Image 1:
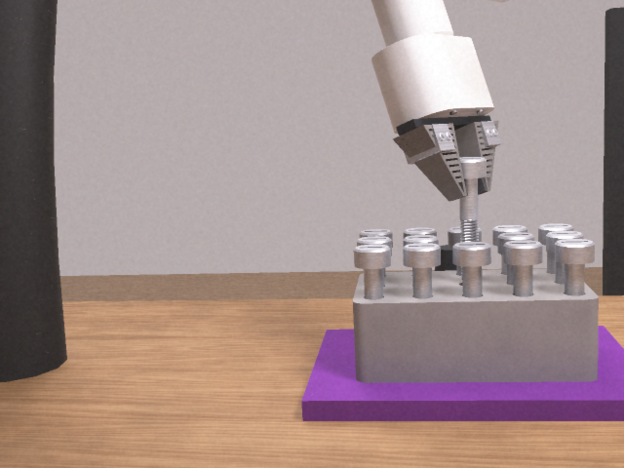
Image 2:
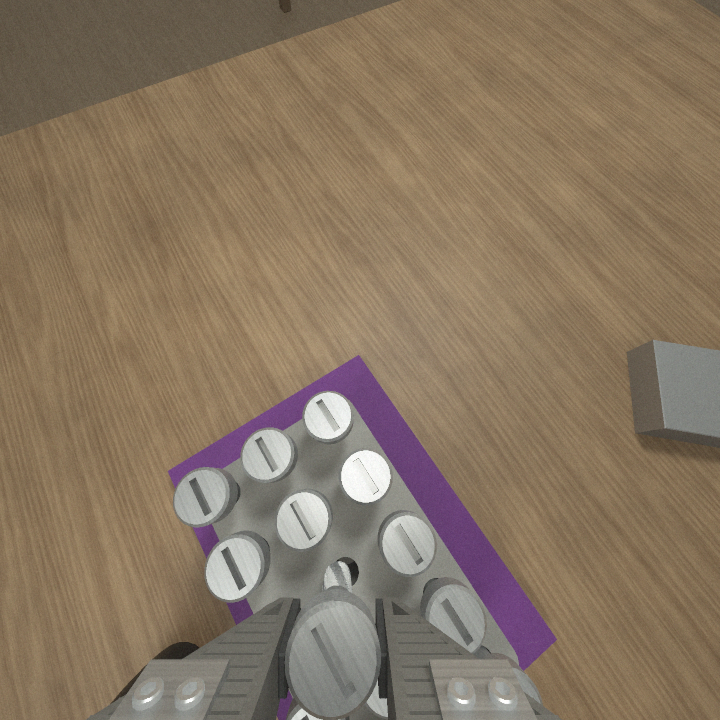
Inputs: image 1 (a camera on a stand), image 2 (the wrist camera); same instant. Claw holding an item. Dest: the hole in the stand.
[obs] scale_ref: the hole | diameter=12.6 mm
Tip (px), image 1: (470, 278)
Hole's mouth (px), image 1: (468, 284)
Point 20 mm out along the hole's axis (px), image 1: (468, 253)
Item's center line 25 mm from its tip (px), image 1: (469, 241)
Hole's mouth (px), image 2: (345, 572)
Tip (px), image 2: (337, 575)
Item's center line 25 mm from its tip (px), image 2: (336, 592)
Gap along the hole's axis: 0.0028 m
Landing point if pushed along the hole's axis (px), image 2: (338, 574)
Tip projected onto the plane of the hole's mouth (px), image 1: (470, 283)
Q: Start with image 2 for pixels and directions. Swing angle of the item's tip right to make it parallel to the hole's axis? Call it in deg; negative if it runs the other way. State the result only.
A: +2
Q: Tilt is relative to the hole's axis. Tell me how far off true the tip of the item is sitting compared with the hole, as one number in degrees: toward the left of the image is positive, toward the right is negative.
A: 2°
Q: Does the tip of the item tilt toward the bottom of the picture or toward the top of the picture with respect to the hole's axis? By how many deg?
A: 1° down
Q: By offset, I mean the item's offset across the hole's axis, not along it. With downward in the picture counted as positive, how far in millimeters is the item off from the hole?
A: +0.7 mm
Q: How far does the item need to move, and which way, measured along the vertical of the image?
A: 0.7 mm toward the top
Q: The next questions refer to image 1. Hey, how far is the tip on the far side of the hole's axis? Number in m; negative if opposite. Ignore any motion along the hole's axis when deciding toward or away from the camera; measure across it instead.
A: +0.0032
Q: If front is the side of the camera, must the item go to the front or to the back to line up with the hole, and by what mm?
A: To the front, 3.2 mm.
